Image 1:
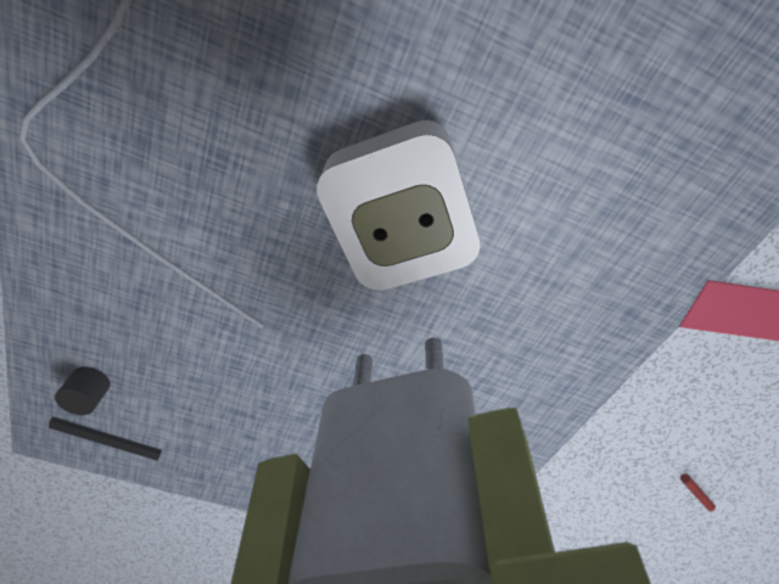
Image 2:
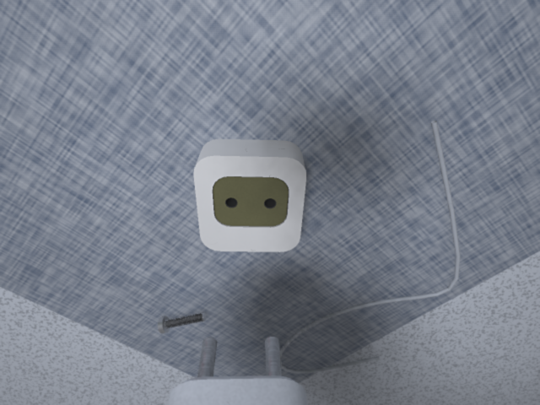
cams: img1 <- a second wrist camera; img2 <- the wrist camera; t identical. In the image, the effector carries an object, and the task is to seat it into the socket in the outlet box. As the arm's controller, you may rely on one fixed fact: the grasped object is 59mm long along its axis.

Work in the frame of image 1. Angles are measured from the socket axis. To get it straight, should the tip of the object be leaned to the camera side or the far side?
Lean it 3° to the far side.

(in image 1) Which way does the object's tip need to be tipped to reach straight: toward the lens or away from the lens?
Away from the lens, by 3°.

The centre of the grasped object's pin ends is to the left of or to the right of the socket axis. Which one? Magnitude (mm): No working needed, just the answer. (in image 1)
0.2 mm left

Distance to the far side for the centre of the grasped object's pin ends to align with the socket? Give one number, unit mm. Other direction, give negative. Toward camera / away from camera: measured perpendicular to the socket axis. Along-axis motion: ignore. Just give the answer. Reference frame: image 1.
1.8

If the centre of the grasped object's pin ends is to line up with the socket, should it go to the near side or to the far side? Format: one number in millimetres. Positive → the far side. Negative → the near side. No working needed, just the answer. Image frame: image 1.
1.8

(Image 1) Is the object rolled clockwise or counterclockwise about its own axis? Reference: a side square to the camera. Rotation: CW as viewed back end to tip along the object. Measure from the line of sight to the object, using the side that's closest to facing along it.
counterclockwise

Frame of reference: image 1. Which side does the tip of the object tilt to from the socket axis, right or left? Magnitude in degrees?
0°

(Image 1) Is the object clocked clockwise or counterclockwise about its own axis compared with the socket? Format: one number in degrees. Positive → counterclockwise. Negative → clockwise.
0
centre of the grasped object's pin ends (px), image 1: x=398, y=350
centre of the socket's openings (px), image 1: x=402, y=227
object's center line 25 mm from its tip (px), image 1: x=395, y=430
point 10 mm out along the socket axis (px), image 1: x=402, y=239
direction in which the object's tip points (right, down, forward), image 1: [0.04, -0.60, 0.80]
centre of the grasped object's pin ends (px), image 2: x=241, y=340
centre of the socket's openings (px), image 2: x=250, y=203
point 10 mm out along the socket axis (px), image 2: x=250, y=215
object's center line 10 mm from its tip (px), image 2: x=239, y=370
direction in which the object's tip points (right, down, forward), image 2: [-0.04, -0.51, 0.86]
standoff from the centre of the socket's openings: 74.3 mm
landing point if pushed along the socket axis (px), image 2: x=249, y=206
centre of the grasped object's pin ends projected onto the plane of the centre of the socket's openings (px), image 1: x=402, y=223
